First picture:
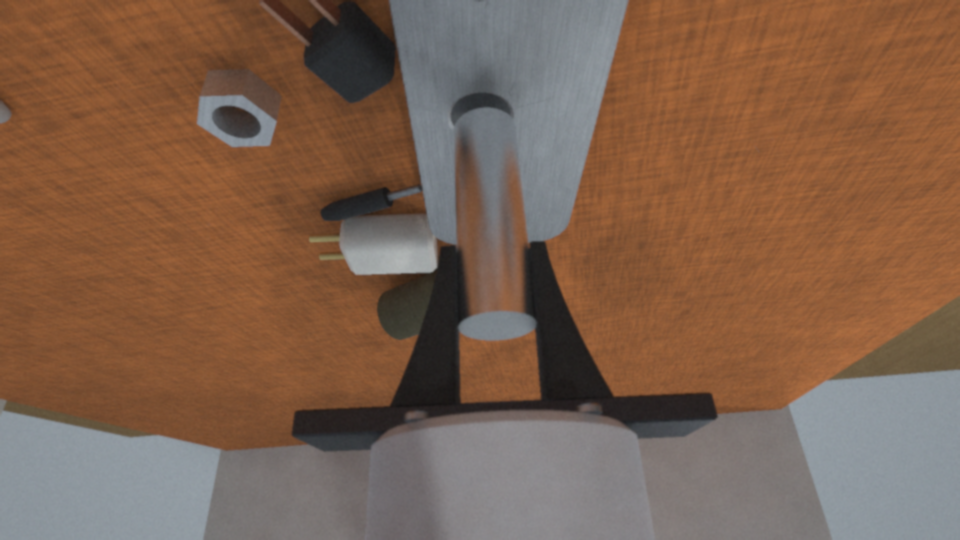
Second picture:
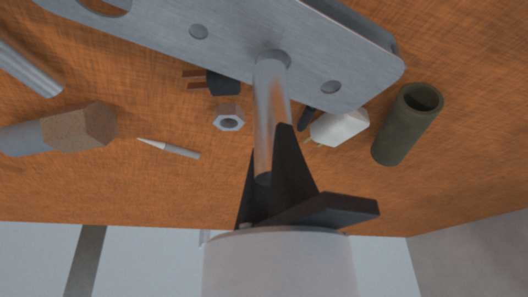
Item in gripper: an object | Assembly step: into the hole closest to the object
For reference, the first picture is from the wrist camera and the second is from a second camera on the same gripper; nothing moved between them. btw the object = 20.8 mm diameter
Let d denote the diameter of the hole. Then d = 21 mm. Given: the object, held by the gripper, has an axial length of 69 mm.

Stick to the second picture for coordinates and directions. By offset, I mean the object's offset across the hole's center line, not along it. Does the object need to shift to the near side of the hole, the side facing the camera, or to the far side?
far
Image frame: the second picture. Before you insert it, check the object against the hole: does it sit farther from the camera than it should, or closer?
Closer
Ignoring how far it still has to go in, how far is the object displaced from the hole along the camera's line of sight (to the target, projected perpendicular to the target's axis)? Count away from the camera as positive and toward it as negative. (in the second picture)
-3 mm
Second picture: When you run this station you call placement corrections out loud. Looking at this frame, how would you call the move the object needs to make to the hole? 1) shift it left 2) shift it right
2
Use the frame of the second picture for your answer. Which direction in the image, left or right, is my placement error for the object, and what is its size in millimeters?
Left, 3 mm
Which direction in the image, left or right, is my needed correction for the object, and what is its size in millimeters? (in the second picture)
Right, 3 mm
